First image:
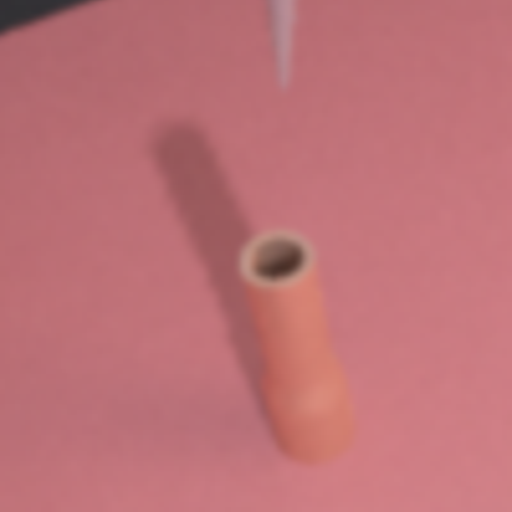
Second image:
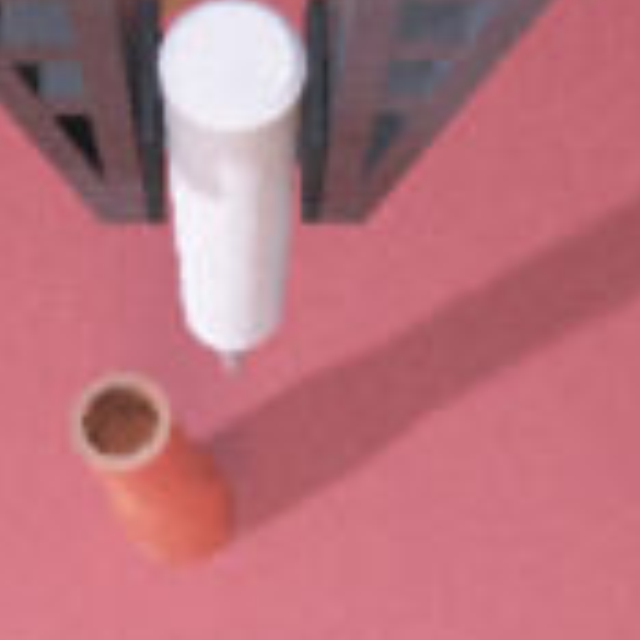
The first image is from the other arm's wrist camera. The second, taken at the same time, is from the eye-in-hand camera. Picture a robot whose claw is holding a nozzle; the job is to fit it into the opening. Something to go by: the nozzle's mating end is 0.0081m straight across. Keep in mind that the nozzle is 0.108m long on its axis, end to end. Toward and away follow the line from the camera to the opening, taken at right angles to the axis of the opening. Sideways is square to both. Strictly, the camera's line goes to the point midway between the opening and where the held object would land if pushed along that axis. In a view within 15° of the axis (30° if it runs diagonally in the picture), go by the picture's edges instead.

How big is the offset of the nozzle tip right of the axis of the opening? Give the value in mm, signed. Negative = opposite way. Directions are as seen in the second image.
18

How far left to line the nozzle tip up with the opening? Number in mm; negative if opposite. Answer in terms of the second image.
18

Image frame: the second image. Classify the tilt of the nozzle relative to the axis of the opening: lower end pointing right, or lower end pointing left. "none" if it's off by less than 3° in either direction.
left

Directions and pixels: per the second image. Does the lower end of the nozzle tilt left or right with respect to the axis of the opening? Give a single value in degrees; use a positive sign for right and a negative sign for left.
-4

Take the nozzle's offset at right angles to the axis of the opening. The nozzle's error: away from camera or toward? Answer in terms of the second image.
Toward the camera.

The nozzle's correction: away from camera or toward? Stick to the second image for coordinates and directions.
Away from the camera.

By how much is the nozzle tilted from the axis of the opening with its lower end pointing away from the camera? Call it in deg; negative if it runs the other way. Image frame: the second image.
7

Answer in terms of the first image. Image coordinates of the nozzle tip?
(283, 87)

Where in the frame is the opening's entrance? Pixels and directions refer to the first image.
(276, 259)

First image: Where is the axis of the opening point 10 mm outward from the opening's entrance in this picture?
(270, 226)

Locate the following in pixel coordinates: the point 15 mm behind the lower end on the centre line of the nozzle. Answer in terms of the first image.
(281, 24)

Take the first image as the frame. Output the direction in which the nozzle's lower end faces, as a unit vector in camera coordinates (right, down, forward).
[-0.04, 0.83, 0.56]

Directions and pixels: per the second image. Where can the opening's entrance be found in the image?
(120, 420)

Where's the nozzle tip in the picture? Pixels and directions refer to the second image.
(234, 367)

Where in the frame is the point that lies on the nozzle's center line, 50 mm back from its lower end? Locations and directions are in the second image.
(233, 263)

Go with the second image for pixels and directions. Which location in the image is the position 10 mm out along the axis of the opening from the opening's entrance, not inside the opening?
(108, 402)

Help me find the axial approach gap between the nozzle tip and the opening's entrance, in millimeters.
29 mm

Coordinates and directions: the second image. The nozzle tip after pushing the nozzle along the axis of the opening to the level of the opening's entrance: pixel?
(257, 425)

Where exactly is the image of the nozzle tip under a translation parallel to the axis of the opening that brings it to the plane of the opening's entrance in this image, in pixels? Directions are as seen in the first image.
(301, 187)

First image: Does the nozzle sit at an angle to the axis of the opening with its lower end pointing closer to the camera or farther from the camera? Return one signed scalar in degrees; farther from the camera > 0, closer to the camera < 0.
-5
